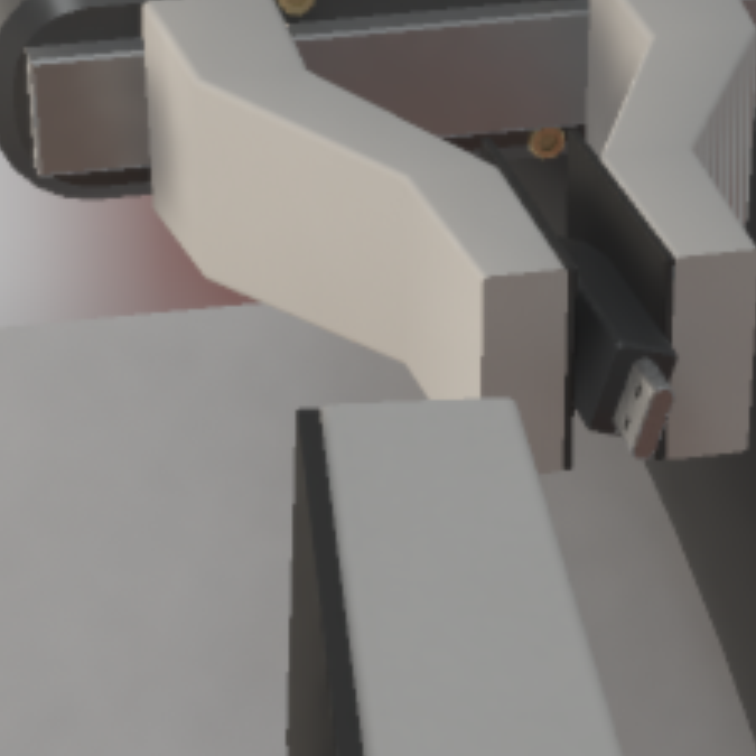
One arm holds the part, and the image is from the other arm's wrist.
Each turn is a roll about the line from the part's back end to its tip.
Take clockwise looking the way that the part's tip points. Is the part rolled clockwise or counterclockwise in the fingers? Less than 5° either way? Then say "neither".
counterclockwise

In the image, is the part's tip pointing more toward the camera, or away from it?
toward

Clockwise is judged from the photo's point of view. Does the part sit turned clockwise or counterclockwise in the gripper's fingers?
clockwise

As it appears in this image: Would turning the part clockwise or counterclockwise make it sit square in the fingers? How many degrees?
counterclockwise, 17°

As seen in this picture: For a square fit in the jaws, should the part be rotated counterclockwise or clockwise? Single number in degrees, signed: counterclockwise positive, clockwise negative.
17
